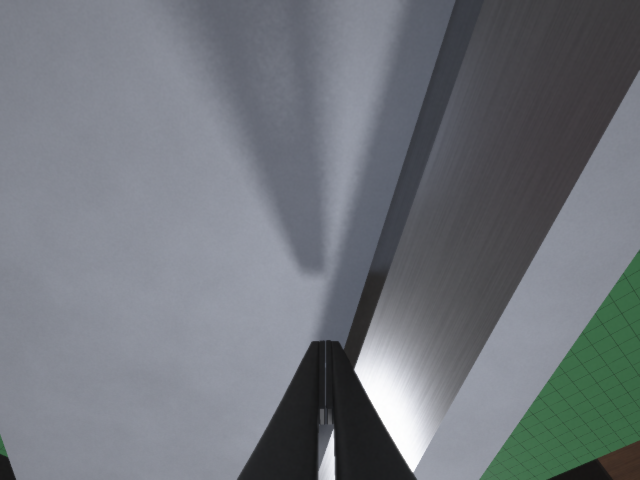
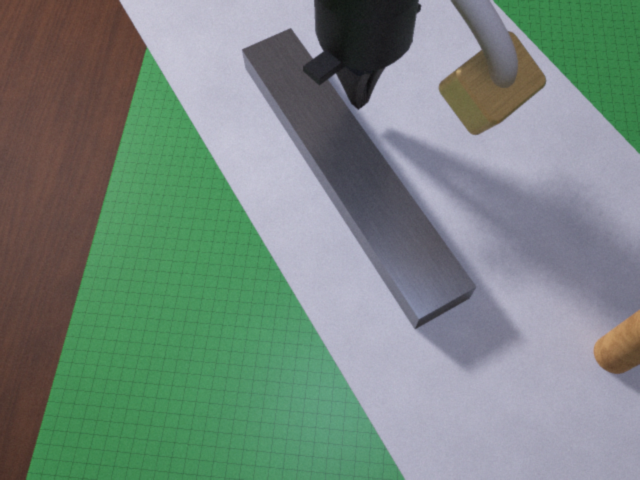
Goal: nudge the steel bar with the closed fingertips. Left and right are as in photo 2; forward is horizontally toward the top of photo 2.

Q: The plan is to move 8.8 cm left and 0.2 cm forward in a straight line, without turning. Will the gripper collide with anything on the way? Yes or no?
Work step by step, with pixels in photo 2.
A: Path of the gripper's tip: [359, 103] to [236, 102]
Height above the table: 1.5 cm to 1.5 cm
After 0.4 cm, a finger hits the steel bar at [343, 100].
Answer: Yes
